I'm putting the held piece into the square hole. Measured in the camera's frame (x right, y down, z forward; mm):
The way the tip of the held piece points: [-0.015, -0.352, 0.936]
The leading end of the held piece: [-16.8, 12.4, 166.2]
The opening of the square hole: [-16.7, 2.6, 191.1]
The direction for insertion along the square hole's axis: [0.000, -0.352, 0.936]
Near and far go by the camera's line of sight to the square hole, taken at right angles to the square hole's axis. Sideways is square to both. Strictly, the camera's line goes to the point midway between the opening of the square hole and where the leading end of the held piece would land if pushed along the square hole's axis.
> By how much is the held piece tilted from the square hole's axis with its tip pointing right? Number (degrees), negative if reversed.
-0.8

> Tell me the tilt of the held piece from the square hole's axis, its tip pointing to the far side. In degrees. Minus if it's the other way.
0.2

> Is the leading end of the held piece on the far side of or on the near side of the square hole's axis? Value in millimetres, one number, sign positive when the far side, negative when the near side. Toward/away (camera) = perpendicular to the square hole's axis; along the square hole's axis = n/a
0
